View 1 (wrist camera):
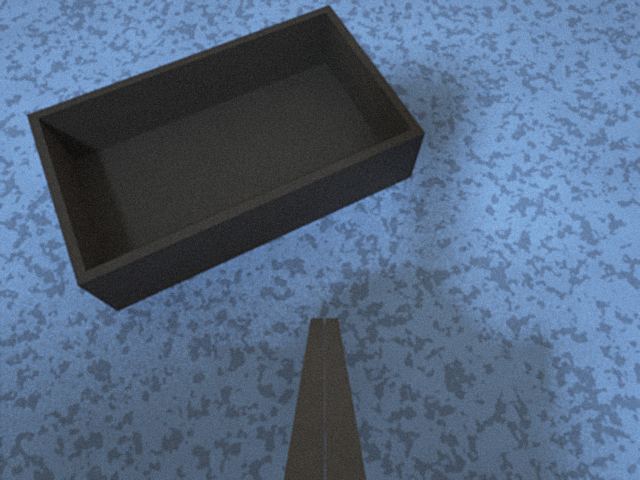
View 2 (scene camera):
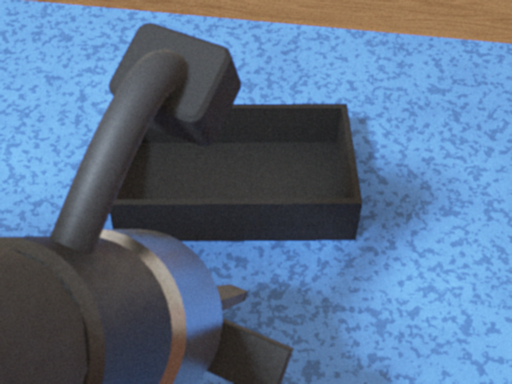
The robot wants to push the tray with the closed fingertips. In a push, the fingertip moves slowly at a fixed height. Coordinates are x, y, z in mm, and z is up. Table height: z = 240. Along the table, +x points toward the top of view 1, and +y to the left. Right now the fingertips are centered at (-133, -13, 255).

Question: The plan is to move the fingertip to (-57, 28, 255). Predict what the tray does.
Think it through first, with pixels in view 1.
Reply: The push goes from (324, 323) to (234, 157).
In view 1, it goes mostly up.
The center of mass is at (232, 154). Projected to the push's height, it's at (231, 150).
The push's line passes through the center of mass.
Pushing up, through the center of mass, slides it with almost no turn.
Answer: It slides along with almost no turn.
